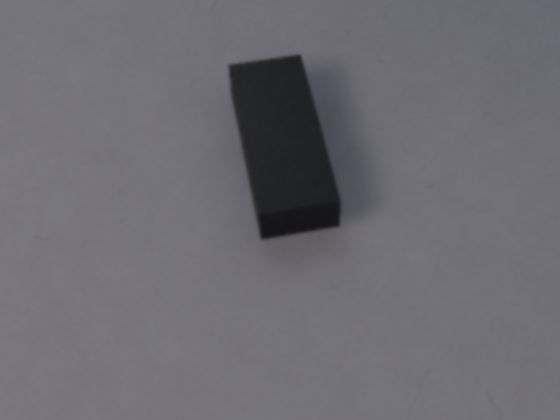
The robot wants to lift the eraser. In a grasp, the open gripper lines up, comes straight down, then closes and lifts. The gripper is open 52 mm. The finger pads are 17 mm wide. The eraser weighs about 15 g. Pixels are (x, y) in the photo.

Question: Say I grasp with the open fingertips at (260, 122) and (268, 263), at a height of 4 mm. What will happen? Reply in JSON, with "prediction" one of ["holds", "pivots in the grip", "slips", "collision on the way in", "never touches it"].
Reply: {"prediction": "collision on the way in"}
